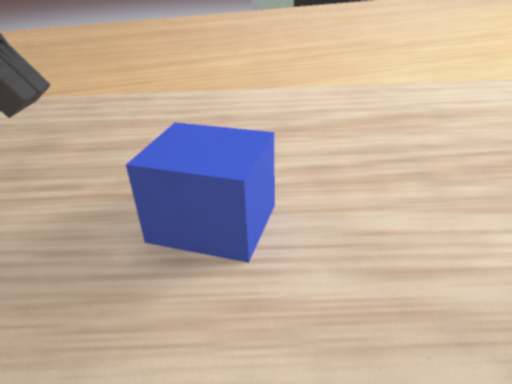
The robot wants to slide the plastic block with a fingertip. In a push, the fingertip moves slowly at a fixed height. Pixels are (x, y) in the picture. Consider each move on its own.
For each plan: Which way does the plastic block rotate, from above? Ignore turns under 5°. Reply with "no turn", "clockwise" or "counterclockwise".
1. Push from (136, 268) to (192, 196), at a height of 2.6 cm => no turn
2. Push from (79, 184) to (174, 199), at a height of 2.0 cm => counterclockwise
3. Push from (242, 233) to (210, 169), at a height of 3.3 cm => counterclockwise
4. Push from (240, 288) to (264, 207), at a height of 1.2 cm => counterclockwise
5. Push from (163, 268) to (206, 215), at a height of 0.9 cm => no turn
